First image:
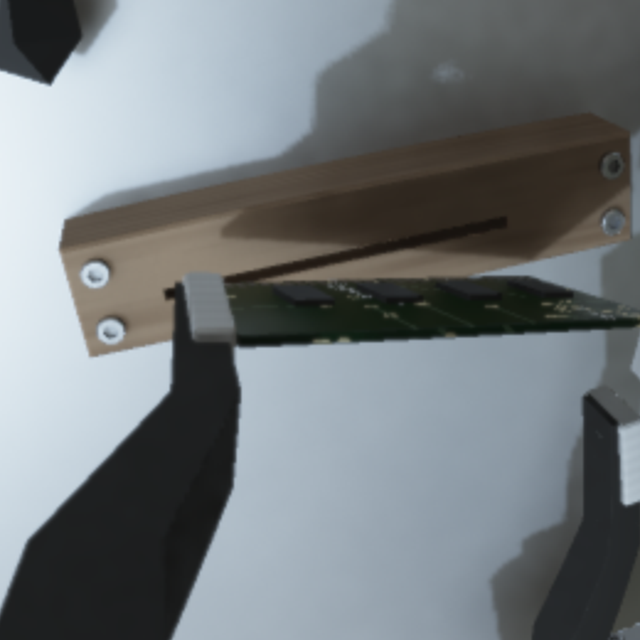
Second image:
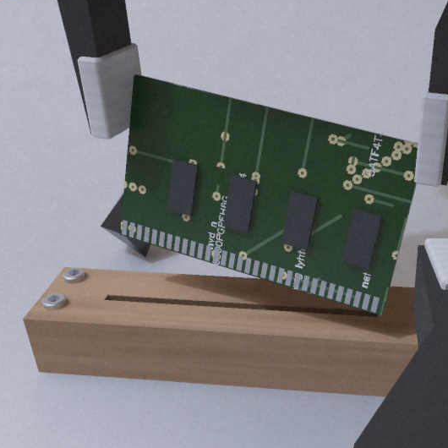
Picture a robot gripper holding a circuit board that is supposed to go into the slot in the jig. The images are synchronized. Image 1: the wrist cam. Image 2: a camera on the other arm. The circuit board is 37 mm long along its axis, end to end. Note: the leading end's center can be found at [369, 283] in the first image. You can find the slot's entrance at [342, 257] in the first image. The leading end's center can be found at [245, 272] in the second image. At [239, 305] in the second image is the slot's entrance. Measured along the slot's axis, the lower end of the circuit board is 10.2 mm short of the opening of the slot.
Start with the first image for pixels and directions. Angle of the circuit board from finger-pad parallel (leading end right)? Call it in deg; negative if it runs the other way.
-6.6

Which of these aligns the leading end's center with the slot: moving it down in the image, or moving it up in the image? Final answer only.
Up

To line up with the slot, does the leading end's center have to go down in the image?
No

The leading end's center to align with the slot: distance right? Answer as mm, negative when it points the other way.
-2

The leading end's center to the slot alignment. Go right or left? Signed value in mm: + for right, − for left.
-2

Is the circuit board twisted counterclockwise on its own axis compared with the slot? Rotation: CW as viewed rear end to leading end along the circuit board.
No

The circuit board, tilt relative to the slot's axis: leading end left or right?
Left

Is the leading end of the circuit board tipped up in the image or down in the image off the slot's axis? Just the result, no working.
Down

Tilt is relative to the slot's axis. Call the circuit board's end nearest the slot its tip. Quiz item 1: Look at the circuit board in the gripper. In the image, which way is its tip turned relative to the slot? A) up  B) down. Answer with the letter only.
B

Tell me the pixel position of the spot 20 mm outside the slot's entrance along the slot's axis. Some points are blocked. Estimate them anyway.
[371, 303]

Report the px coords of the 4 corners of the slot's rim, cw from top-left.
[167, 289], [504, 217], [504, 228], [169, 299]

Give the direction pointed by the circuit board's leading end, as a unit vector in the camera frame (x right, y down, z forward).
[-0.11, -0.21, 0.97]

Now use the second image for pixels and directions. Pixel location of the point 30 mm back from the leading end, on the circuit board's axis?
[267, 143]

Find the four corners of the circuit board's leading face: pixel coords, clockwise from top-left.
[124, 236], [128, 234], [377, 312], [376, 314]

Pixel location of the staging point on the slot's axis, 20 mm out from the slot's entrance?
[234, 231]

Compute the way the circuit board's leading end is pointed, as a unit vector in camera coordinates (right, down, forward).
[-0.19, 0.91, 0.36]

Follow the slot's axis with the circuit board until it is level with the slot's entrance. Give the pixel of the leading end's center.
[247, 308]

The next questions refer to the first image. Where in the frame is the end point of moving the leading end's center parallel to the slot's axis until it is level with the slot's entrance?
[354, 261]
